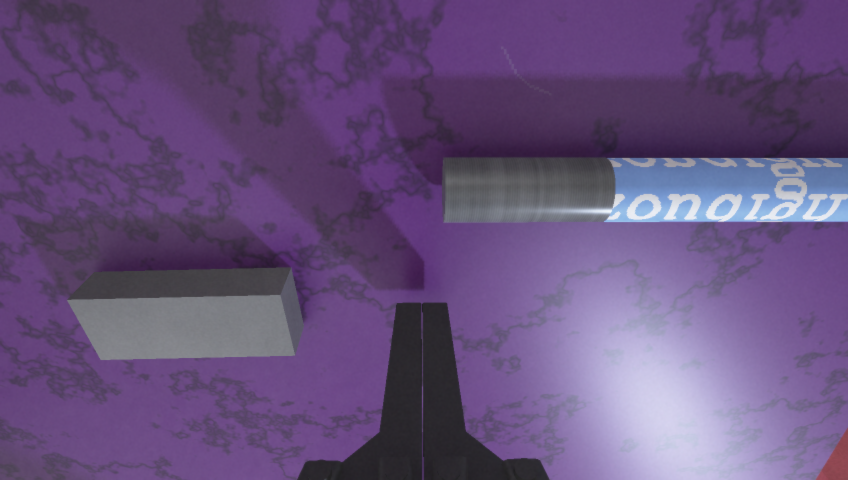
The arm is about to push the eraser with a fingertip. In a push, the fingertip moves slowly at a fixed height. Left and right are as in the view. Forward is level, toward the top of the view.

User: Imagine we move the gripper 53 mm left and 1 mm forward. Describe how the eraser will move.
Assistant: It slides along with almost no turn.

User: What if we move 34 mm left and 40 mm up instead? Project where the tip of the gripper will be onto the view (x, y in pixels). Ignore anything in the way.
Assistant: (276, 436)

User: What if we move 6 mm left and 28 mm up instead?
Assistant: (397, 391)
